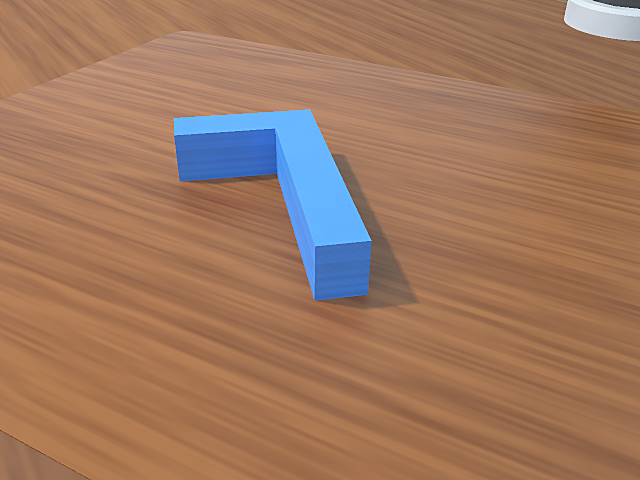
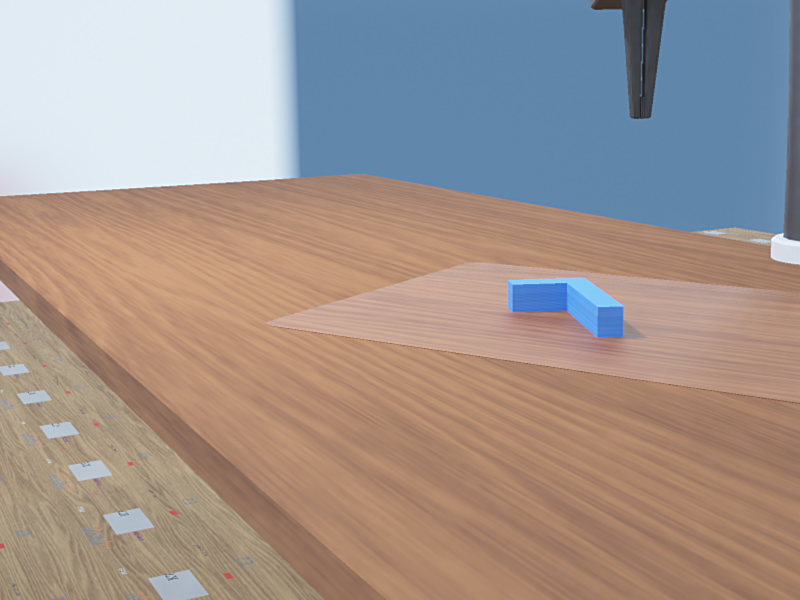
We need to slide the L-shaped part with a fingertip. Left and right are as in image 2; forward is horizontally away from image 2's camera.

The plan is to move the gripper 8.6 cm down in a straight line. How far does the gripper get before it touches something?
All the way
